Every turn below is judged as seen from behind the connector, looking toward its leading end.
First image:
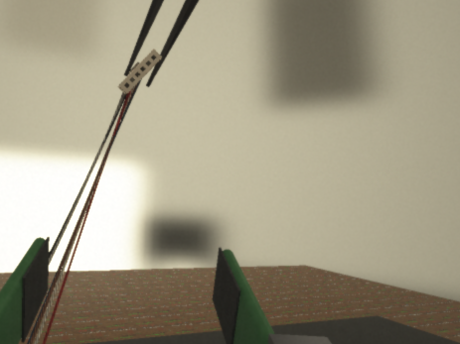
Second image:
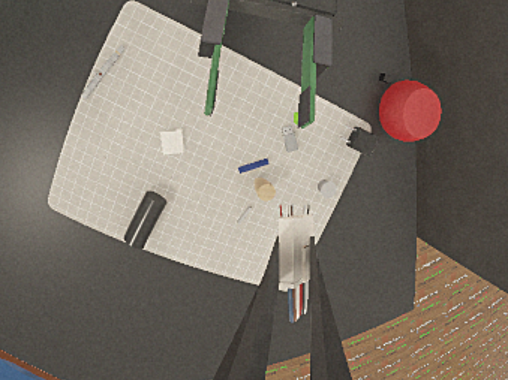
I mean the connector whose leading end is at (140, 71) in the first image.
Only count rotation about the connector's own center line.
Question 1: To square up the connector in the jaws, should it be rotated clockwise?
yes
